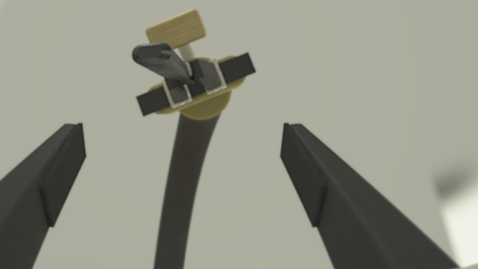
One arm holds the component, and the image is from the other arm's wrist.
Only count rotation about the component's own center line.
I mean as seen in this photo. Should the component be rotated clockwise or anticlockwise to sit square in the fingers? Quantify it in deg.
Anticlockwise, 16°
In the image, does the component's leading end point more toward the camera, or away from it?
Toward
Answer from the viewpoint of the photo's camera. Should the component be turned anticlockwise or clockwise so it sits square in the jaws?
Anticlockwise
